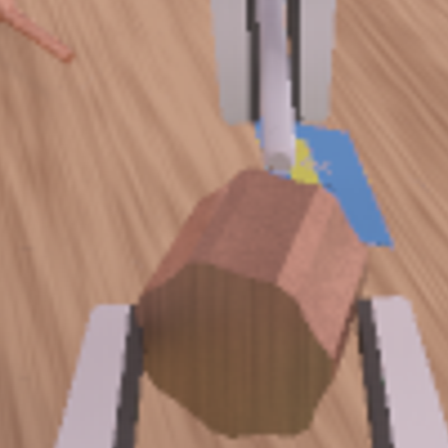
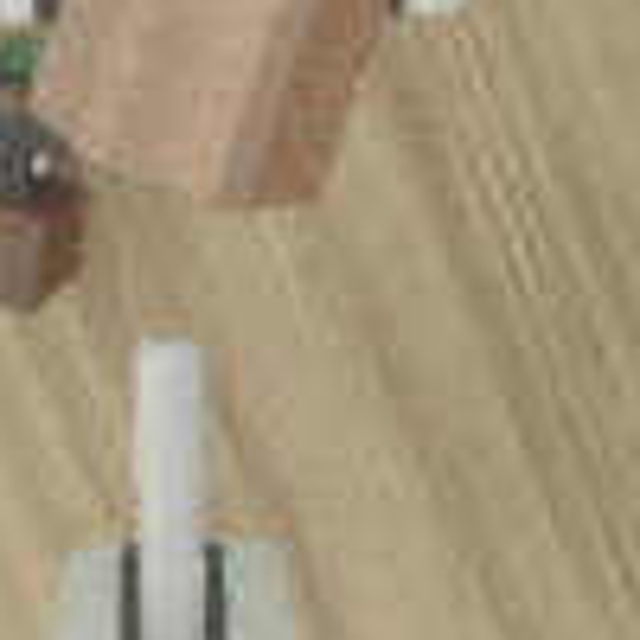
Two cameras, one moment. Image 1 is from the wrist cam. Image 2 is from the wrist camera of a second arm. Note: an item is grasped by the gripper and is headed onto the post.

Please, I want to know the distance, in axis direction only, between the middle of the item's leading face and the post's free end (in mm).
16.2 mm
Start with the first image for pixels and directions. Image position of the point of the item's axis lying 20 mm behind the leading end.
(234, 346)
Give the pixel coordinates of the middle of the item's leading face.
(279, 248)
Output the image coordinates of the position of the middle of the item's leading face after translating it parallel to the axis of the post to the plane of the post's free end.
(275, 177)
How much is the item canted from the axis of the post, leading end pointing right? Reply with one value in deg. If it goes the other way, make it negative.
19
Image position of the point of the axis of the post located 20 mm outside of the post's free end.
(285, 251)
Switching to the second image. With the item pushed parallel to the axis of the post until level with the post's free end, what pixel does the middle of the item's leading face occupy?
(176, 327)
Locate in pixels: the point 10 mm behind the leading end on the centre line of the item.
(208, 43)
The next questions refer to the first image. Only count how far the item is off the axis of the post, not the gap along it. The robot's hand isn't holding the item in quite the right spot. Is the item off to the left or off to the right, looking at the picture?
It's off to the left.
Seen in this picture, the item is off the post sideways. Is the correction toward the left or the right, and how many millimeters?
Toward the right, 0.9 mm
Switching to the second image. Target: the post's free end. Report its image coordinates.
(168, 339)
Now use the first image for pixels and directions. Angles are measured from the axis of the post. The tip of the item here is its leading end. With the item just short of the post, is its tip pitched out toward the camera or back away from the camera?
Back away from the camera
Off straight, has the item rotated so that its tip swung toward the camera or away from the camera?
Away from the camera
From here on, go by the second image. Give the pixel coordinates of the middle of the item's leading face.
(173, 148)
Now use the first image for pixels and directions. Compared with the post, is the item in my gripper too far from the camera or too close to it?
It's too far from the camera.
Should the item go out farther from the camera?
No
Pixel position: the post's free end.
(279, 162)
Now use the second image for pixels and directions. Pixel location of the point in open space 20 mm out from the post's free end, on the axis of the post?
(164, 113)
